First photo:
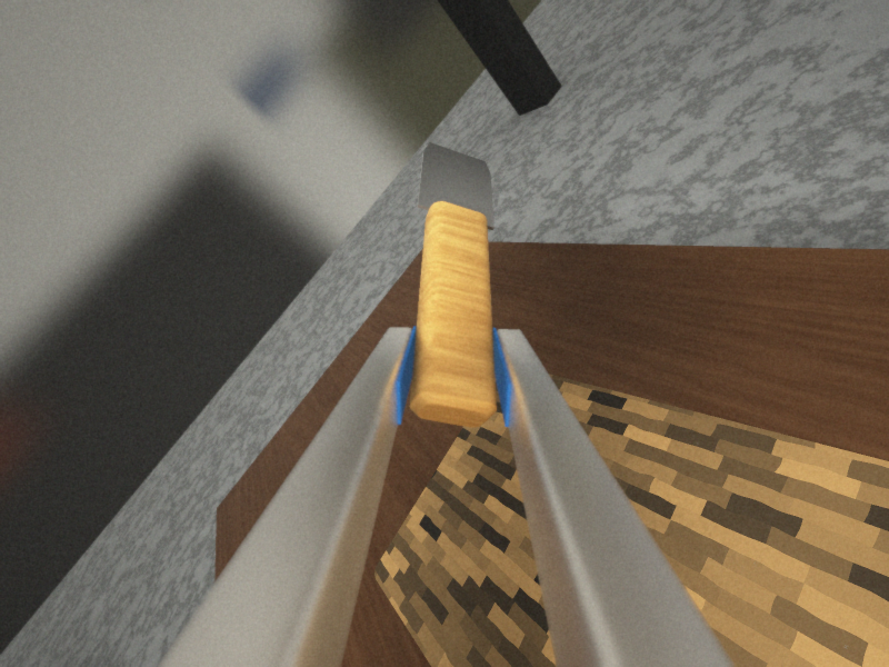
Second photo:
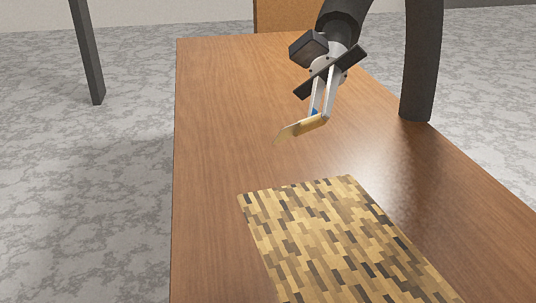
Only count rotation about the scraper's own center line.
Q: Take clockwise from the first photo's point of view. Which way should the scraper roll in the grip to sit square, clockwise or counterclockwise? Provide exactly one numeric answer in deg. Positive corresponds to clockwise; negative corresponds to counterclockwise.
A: -20
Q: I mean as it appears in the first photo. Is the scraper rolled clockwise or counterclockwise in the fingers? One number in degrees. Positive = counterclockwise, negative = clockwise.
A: -20
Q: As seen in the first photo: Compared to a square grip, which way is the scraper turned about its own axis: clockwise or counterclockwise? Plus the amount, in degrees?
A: 20° clockwise
